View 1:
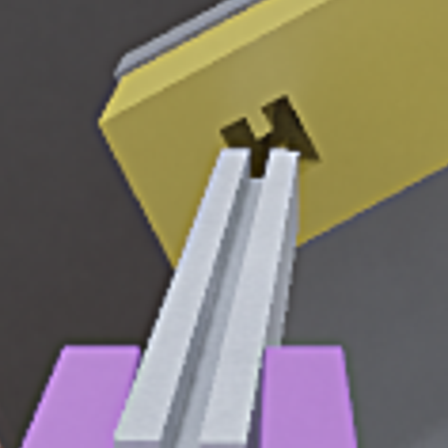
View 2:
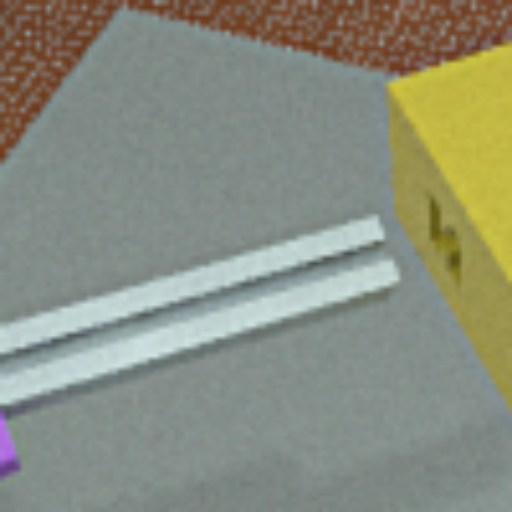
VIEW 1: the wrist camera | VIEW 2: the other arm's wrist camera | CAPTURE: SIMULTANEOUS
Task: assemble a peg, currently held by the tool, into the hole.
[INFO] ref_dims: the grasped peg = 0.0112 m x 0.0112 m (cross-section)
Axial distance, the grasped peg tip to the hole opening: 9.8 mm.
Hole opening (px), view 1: (270, 146)
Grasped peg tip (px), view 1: (259, 189)
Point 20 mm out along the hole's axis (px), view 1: (265, 196)
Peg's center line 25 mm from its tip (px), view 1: (243, 254)
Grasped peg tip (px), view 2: (381, 258)
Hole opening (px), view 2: (444, 240)
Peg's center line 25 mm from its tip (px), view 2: (230, 304)
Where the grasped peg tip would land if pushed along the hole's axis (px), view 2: (438, 238)
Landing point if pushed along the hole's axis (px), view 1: (262, 165)
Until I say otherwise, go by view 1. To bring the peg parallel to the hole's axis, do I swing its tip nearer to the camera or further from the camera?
Nearer
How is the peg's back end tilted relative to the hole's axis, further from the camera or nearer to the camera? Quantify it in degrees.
Nearer, 3°
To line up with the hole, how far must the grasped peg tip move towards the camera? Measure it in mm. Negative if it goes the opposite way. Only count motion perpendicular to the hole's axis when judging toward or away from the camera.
3
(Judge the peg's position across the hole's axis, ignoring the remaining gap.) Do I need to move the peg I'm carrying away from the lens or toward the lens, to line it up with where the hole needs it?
I need to move it toward the lens.
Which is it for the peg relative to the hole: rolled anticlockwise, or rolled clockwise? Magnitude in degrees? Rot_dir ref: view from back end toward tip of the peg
Clockwise, 28°
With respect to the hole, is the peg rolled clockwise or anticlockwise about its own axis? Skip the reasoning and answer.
Clockwise
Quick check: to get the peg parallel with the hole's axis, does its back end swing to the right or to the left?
Right
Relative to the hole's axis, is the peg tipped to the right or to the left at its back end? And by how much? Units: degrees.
Left, 2°
